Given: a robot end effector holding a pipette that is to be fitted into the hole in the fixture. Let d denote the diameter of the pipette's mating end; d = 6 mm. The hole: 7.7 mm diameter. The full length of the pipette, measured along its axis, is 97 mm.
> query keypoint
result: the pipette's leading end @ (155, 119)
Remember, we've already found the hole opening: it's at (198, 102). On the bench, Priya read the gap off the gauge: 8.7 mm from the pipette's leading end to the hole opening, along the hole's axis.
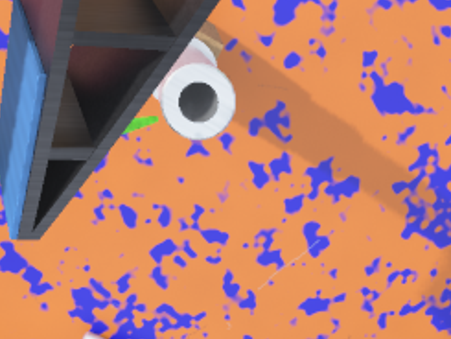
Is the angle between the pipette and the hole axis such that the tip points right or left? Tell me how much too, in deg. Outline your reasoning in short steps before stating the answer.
Tip at (155, 119)
10 mm back along its center line: (124, 126)
If it were straight, that would be at (157, 130)
The difference has a component of 33.3 px left
At about 6.09 px/mm, that's 33.3 / 6.09 = 5.5 mm
Its back end leans asin(5.5 / 10) = 33° that way, so its tip points right
Final answer: right, 33°
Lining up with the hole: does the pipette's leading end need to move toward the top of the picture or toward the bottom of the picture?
up
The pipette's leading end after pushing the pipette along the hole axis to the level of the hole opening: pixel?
(153, 110)
